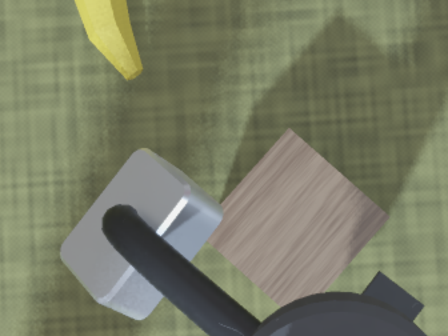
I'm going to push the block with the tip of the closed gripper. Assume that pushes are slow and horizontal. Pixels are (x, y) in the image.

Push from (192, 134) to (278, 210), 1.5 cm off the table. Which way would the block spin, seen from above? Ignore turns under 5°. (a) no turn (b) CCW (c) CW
a
